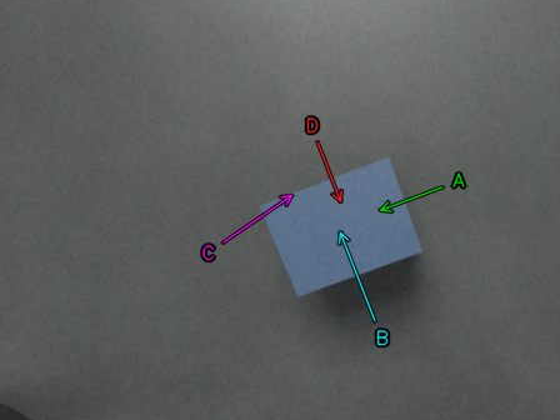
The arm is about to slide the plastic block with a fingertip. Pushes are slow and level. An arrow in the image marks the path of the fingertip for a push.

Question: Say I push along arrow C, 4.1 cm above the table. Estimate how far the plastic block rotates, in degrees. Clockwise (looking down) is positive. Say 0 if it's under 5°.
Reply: 26
